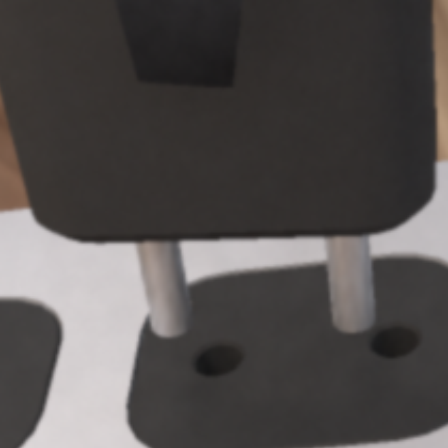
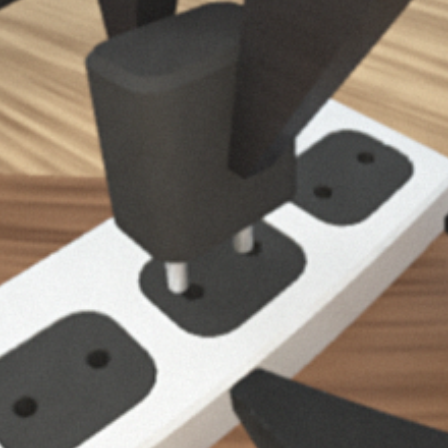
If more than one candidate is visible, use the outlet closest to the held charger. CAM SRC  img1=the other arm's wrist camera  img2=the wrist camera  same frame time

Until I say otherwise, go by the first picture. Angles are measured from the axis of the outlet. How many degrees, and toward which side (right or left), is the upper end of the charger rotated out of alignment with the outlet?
4.6° to the right
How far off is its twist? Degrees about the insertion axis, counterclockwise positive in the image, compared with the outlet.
-3.2
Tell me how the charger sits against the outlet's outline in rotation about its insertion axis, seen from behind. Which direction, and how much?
Clockwise, 3.2 degrees
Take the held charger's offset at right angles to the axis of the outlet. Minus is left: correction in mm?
3.8 mm
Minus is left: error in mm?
-3.8 mm
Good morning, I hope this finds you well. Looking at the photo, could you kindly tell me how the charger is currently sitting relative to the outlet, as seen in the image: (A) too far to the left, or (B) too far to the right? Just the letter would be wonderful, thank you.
A
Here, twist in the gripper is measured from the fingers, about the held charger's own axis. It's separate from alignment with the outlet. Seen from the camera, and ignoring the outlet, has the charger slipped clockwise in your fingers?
Yes
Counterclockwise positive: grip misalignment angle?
-3.6°
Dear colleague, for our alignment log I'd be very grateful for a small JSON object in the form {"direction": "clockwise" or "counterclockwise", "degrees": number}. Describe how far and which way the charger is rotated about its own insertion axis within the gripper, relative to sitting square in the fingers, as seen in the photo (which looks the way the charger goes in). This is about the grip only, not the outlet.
{"direction": "clockwise", "degrees": 3.6}
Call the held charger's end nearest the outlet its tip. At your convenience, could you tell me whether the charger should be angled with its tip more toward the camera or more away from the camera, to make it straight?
Away
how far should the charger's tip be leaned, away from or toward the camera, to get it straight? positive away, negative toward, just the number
+5.0°
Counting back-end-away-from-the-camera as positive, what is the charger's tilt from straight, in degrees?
5.0 degrees
